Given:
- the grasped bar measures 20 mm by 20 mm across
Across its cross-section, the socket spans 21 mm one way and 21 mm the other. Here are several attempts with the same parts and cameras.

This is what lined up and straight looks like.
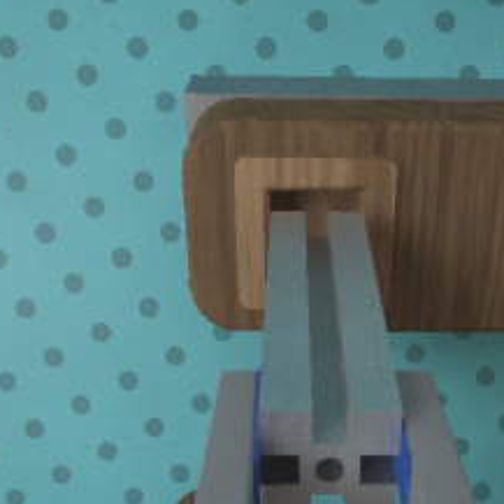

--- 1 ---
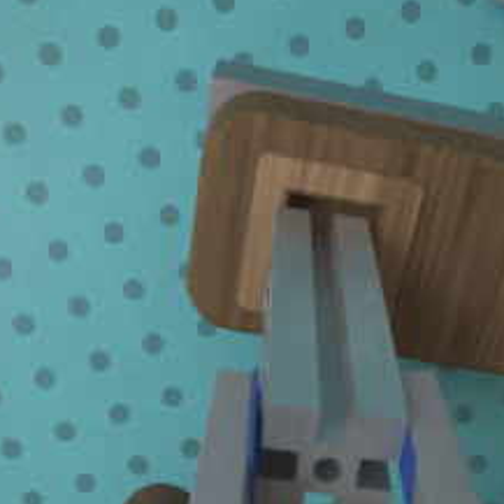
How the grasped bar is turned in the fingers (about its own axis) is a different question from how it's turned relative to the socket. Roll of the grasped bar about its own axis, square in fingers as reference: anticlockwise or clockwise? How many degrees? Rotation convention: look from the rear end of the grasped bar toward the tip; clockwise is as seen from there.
Clockwise, 8°

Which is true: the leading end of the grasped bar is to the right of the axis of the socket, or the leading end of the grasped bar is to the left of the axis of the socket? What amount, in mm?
Left, 2.8 mm

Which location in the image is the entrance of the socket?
(327, 247)

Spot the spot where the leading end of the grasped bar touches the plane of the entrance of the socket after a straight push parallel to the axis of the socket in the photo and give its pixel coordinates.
(314, 249)

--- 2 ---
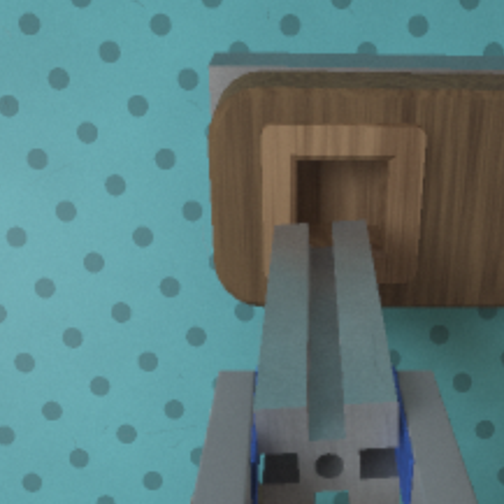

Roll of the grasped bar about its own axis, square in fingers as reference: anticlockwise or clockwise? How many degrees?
Anticlockwise, 4°

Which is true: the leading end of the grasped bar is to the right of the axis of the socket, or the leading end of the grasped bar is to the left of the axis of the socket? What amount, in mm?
Left, 6.0 mm

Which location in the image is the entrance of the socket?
(342, 207)

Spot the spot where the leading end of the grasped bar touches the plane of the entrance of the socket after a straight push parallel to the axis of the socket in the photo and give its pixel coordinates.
(321, 247)

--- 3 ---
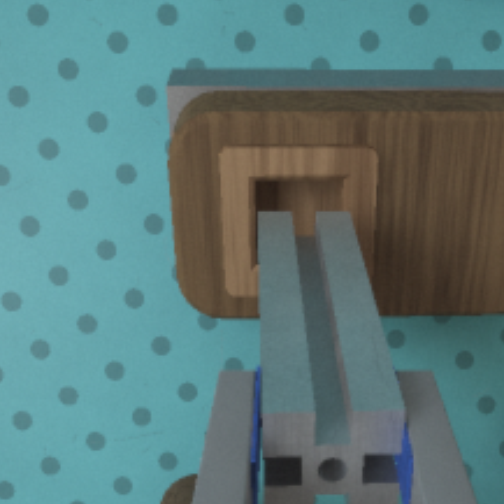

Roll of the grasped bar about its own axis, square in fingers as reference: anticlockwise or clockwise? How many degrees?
0°

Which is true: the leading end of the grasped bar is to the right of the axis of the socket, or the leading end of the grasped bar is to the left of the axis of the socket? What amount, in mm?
0.0 mm

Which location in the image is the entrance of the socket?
(299, 225)

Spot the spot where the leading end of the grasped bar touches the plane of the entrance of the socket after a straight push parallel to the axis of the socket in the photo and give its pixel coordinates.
(299, 226)
